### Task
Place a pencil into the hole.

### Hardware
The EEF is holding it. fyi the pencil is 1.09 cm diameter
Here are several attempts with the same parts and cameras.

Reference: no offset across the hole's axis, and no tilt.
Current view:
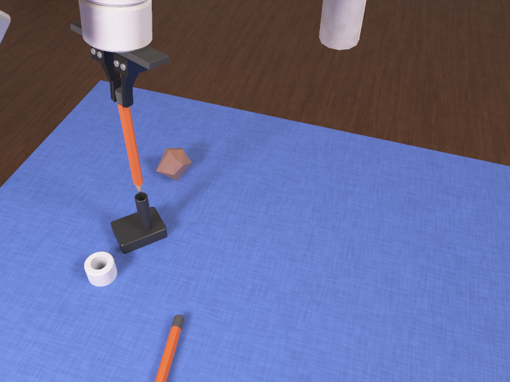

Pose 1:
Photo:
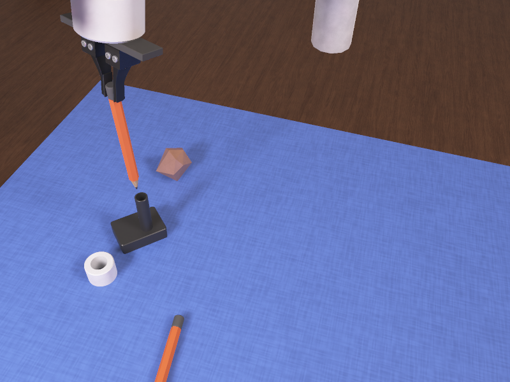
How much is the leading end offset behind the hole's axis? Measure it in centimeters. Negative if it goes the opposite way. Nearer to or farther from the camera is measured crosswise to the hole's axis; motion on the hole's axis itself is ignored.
-0.31
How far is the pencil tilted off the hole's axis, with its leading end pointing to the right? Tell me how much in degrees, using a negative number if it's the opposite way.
1.8
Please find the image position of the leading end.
(136, 188)

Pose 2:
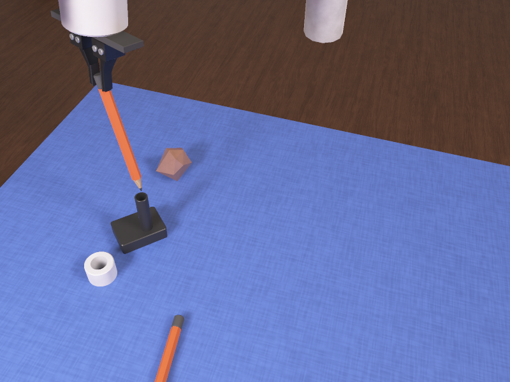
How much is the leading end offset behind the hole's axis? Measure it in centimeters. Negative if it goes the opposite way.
0.11
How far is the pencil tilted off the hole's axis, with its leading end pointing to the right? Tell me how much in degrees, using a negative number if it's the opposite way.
8.0
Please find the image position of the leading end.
(141, 190)

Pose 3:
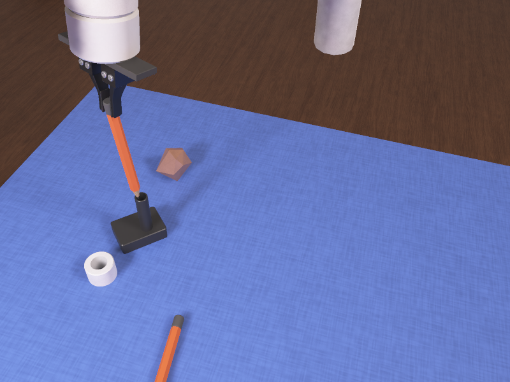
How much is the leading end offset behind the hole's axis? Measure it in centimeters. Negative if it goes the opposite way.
-0.23
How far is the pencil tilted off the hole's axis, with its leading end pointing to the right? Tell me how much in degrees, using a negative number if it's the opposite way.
3.9
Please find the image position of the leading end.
(138, 198)

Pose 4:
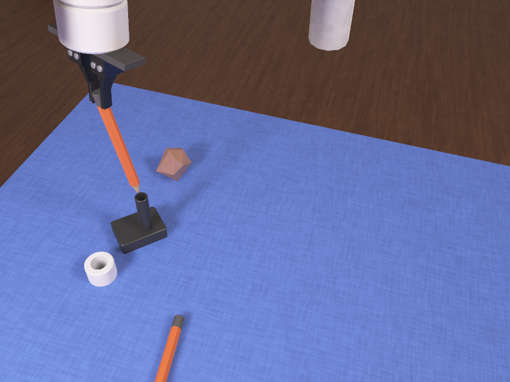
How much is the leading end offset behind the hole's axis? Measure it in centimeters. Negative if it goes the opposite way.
-0.09
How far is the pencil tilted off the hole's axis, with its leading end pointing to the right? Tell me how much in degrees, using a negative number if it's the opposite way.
8.1
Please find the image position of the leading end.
(139, 194)

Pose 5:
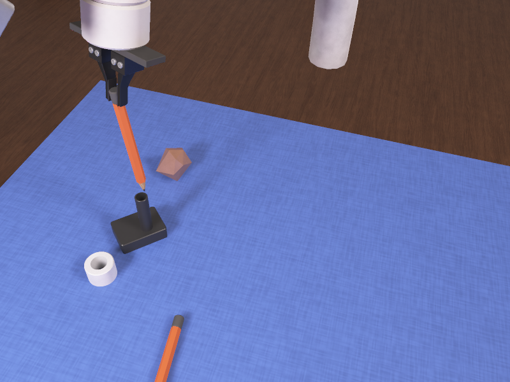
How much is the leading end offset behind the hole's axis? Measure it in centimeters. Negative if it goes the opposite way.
0.69
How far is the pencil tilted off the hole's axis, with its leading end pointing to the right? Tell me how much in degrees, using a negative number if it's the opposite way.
4.4
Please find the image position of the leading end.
(144, 191)

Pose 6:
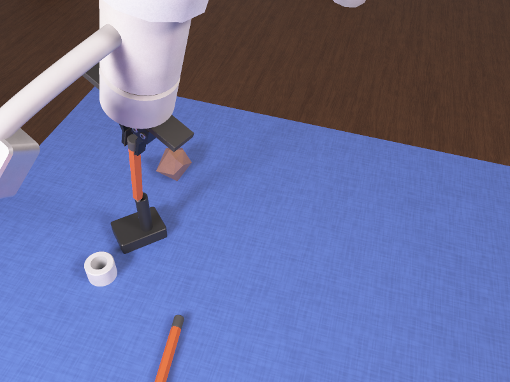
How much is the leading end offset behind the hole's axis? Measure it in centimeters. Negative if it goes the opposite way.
-0.82
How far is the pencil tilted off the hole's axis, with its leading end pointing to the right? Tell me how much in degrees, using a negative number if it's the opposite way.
-2.7
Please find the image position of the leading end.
(138, 202)
